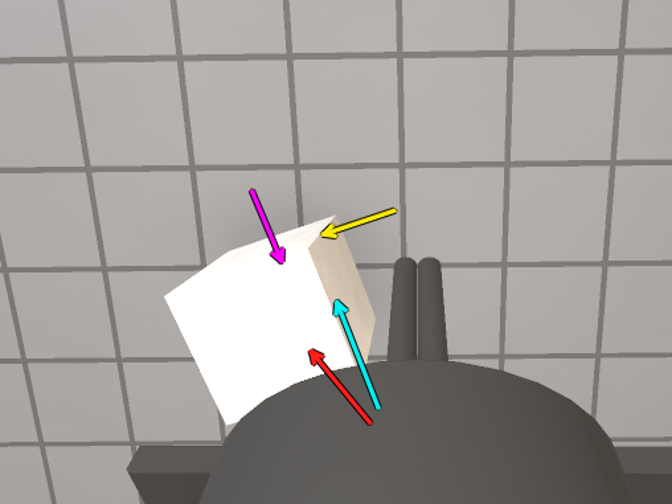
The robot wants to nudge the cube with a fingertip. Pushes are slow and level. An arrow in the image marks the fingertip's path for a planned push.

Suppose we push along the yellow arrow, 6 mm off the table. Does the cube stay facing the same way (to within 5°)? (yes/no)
no
